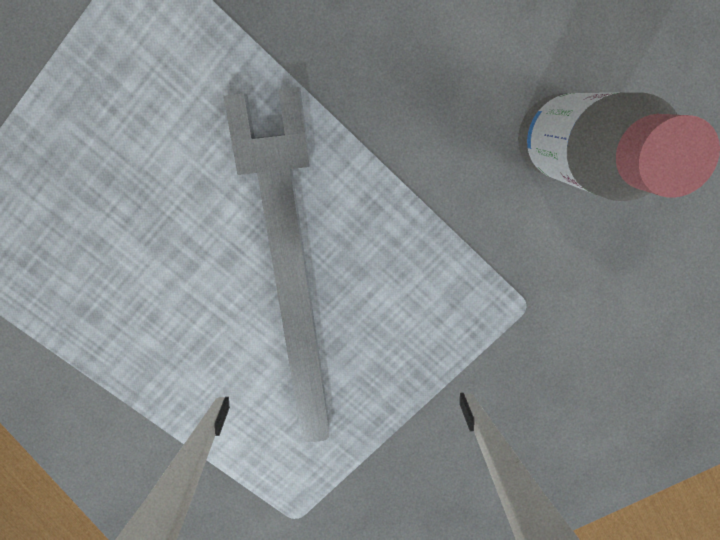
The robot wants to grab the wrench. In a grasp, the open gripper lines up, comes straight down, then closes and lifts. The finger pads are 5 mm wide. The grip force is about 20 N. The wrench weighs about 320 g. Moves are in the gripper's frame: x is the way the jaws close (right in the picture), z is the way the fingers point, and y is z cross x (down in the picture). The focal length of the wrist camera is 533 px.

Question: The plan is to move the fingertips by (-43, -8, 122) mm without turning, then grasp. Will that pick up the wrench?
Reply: Yes.
